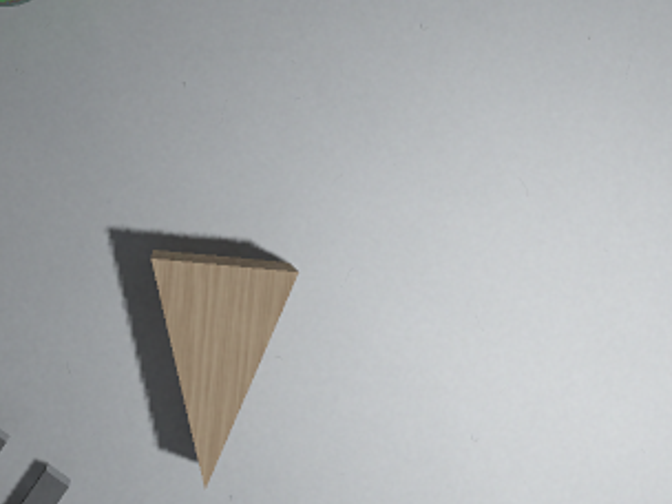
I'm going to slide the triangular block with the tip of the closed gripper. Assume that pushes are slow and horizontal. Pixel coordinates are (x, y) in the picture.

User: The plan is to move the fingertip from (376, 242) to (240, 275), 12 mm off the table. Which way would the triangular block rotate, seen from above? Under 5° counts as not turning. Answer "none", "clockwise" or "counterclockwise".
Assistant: counterclockwise
